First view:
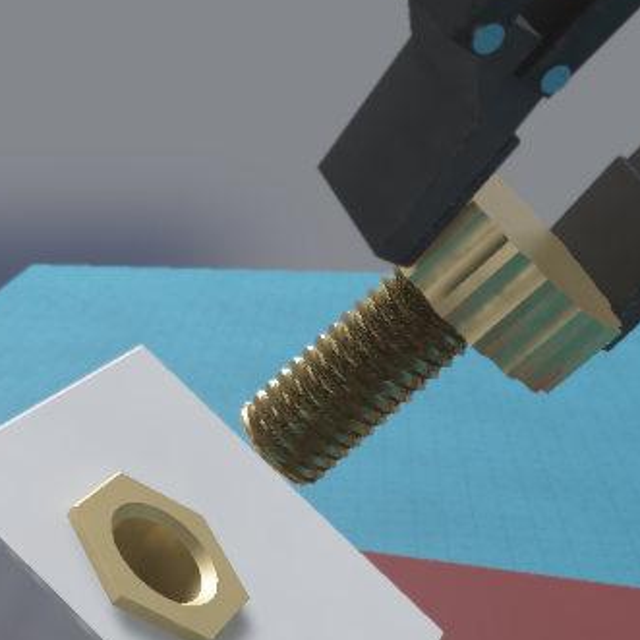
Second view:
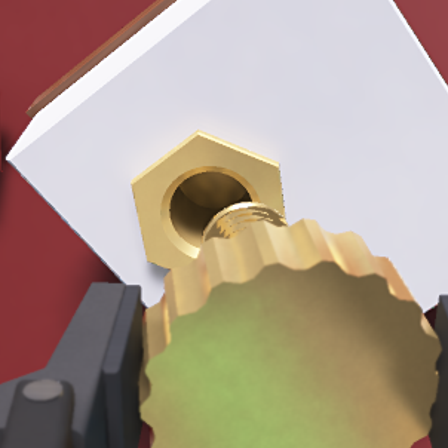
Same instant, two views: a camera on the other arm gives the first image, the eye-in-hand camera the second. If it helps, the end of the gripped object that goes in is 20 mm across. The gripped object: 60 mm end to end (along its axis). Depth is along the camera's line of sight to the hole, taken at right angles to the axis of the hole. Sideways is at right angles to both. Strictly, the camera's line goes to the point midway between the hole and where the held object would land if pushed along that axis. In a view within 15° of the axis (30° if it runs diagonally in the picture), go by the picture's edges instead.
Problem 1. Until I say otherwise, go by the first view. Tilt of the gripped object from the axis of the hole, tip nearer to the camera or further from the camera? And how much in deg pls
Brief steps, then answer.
If it were straight, the gripped object would be seen about 64° from end-on
It's seen about 69° from end-on
Its rear end leans 69 - 64 = 5° further from the camera, so its tip points nearer to the camera
=> Nearer, 5 degrees
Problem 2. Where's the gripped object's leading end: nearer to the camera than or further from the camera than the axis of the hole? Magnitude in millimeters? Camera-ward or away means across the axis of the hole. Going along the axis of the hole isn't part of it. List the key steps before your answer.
The first view: tip at [276, 446], hole at [164, 552]
The second view: tip at [247, 243], hole at [211, 214]
Let g be the gap along the axis, d the offset away from the first view's camera, and s the offset to the right in the first view
s ≈ 1.8 mm
In the first view it looks 28.1 mm out along the axis: 0.85 g + 0.53 d = 28.1
In the second view it looks 5.5 mm out along the axis: 0.36 g - 0.64 d + 0.68 s = 5.5
Solving: g = 27.6 mm, d = 8.8 mm
=> Further, 8.8 mm
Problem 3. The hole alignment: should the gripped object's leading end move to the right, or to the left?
Left
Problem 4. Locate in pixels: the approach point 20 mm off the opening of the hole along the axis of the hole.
[228, 483]
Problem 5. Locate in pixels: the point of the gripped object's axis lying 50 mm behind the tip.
[480, 264]
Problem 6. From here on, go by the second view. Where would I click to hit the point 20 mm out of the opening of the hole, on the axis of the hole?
[209, 248]
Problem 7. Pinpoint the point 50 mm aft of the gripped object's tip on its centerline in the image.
[286, 367]
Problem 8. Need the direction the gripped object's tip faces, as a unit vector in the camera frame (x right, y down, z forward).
[-0.20, -0.50, 0.85]
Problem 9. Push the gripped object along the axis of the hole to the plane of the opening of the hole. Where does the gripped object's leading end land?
[245, 198]
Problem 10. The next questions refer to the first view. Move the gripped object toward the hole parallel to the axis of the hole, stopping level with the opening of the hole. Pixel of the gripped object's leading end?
[188, 540]
